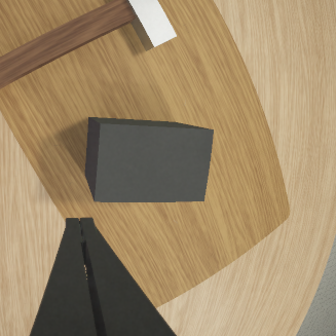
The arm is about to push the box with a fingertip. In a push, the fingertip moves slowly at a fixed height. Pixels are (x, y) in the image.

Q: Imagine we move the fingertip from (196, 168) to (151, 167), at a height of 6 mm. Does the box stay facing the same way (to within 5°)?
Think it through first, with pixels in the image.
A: In the image, it goes mostly left.
The center of mass is at (142, 155). Projected to the push's height, it's at (132, 149).
The push's line passes below the center of mass.
Pushing left, below the center of mass, turns it clockwise.
Answer: No.
